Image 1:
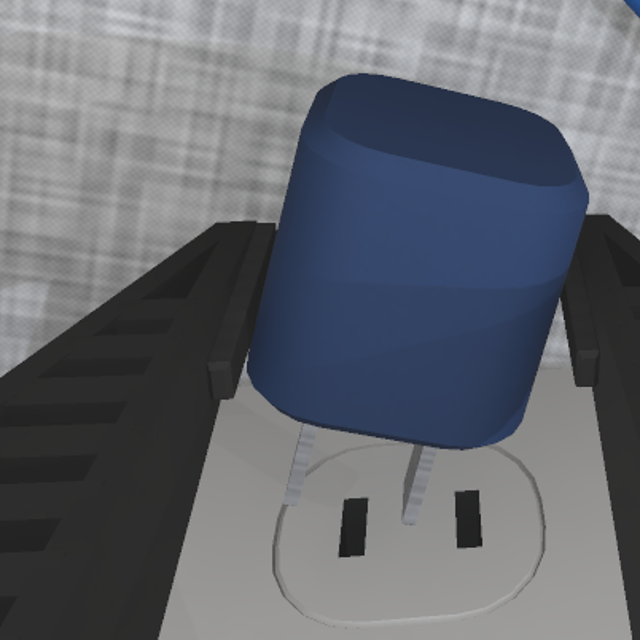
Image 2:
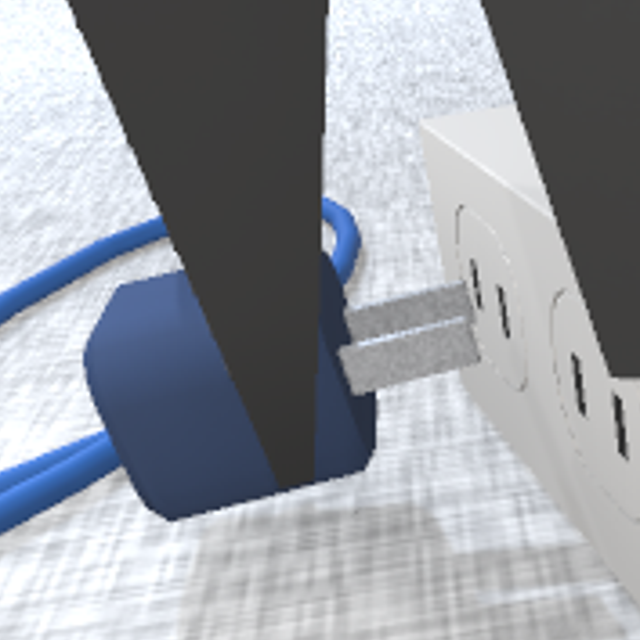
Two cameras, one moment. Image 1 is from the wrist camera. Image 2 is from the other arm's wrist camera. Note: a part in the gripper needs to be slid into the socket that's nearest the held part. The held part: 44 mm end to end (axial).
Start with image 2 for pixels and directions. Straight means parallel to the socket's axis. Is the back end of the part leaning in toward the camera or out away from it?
away

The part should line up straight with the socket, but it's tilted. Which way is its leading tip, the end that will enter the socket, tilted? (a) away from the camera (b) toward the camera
b

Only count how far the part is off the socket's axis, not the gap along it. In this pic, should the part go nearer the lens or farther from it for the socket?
Farther

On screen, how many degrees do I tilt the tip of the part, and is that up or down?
2°, down

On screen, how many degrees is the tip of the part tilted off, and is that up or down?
2°, up

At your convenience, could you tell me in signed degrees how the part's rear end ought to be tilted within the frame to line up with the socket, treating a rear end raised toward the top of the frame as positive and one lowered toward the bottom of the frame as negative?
+2°

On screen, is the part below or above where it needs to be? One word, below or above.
below

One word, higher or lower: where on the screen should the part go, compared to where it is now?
higher

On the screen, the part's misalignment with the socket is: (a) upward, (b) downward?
(b) downward
